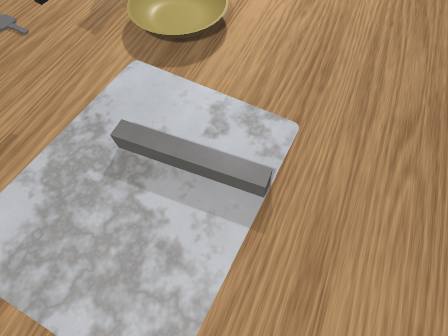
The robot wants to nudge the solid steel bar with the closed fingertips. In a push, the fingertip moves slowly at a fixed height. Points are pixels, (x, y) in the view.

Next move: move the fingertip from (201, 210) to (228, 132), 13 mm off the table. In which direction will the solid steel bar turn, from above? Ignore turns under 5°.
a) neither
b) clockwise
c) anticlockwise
c
